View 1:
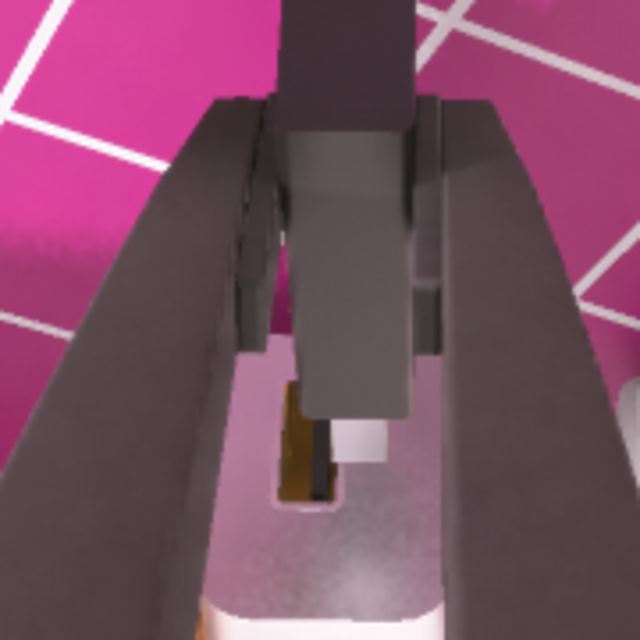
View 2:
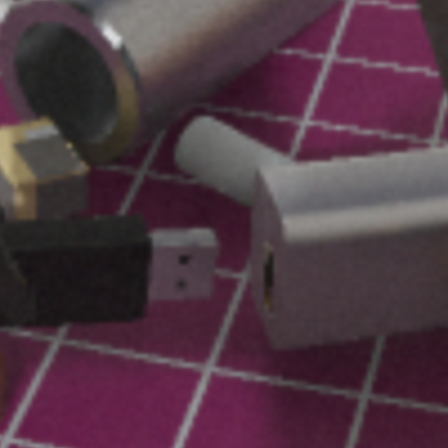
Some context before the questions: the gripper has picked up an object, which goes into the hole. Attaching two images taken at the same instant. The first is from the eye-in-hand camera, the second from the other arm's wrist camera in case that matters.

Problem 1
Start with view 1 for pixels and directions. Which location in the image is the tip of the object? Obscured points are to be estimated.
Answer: (361, 399)
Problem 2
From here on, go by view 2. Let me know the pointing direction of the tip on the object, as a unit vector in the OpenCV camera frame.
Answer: [0.98, -0.02, 0.22]
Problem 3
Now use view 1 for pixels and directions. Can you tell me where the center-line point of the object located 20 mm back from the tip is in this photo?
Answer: (356, 268)
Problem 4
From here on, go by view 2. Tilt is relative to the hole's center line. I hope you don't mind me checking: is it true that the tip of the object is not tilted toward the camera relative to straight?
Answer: Yes
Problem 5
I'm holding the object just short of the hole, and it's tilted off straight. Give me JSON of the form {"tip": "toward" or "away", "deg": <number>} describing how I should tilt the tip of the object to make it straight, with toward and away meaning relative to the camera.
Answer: {"tip": "toward", "deg": 3}
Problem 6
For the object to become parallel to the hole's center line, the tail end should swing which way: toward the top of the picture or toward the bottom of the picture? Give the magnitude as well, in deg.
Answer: 3° down
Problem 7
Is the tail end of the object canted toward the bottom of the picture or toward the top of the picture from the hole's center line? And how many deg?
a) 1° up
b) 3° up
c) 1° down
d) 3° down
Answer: b
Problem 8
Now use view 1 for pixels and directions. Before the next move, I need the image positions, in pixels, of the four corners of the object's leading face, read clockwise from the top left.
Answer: (337, 337), (389, 338), (387, 464), (332, 463)
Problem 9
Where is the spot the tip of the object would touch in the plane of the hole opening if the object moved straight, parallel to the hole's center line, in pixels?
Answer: (362, 457)
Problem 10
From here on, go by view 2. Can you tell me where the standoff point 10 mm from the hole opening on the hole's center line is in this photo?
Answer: (212, 286)
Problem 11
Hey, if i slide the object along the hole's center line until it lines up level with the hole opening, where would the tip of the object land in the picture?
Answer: (262, 256)
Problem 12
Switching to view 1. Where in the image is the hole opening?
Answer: (309, 441)
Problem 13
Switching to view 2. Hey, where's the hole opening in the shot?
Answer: (268, 279)
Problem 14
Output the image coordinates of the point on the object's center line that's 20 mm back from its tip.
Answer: (98, 270)
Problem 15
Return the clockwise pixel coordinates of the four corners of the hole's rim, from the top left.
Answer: (266, 242), (274, 259), (270, 316), (263, 299)
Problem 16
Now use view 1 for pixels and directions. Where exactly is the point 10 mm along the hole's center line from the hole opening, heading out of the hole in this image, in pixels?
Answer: (306, 377)
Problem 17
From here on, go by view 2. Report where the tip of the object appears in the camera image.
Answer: (211, 262)
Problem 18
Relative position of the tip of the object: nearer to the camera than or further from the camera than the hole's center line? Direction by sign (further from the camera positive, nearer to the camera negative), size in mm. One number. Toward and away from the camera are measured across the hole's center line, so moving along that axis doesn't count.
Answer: 2.7
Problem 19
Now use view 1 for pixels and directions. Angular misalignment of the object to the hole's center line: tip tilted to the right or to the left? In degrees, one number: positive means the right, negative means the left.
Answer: 1
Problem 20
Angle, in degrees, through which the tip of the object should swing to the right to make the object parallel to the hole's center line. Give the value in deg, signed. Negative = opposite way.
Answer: -1
